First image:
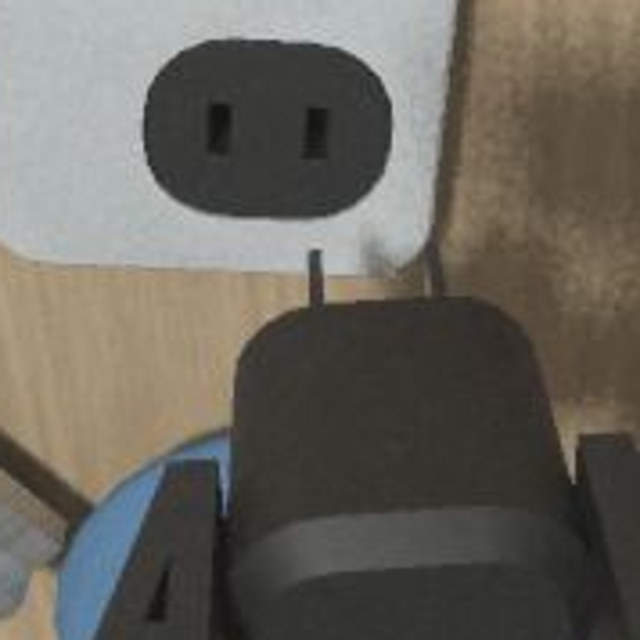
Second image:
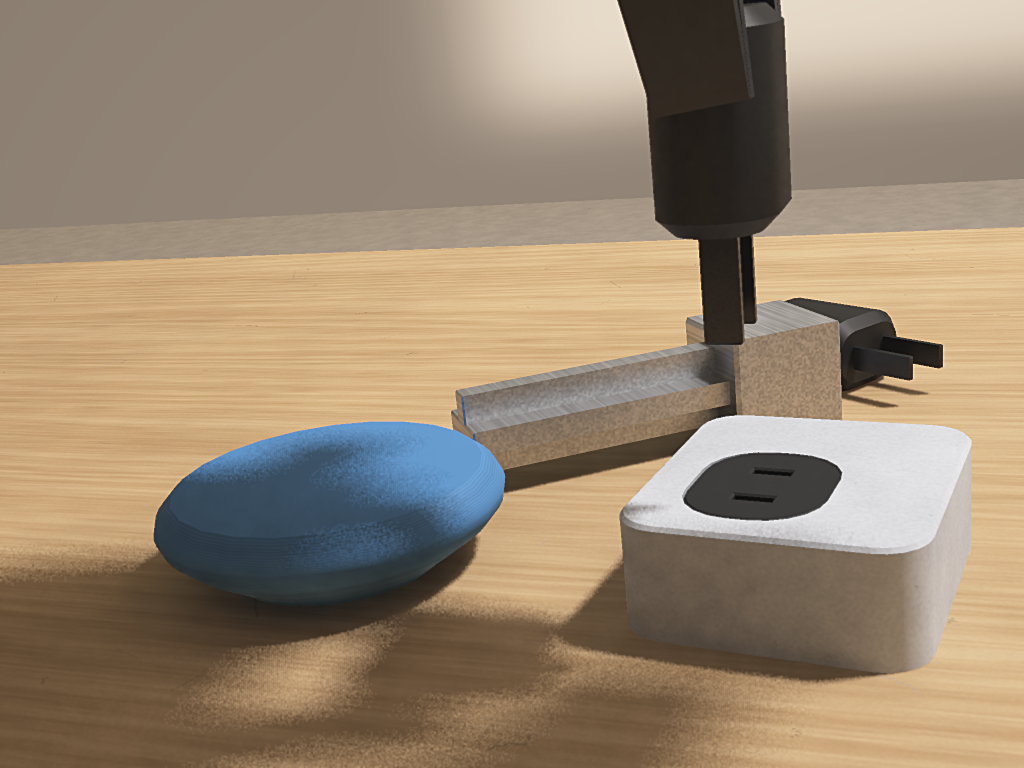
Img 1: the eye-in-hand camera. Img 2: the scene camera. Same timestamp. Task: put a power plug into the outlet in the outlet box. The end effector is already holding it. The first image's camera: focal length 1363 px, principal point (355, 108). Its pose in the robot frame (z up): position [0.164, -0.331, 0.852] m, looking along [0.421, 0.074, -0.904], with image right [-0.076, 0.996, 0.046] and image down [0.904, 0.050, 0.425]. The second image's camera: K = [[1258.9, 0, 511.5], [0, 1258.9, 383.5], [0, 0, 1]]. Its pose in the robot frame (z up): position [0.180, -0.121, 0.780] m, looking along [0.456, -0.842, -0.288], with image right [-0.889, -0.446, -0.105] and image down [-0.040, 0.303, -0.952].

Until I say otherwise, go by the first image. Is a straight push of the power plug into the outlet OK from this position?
No. Turn the power plug 7° clockwise, as seen from its rear end. Shift the power plug 12 mm left and 1 mm toward the camera. Then guide it straight in.
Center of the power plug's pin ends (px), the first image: (373, 269)
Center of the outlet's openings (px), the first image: (268, 133)
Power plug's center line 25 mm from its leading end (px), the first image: (389, 411)
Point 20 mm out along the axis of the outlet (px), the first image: (266, 208)
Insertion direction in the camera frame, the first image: [-0.05, -0.43, 0.90]
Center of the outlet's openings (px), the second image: (762, 484)
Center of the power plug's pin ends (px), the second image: (731, 333)
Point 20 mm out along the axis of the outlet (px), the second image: (757, 379)
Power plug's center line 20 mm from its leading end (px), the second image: (725, 215)
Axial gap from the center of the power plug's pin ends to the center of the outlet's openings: 32 mm
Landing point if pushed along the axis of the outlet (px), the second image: (741, 509)
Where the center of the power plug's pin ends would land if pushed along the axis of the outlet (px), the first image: (359, 139)
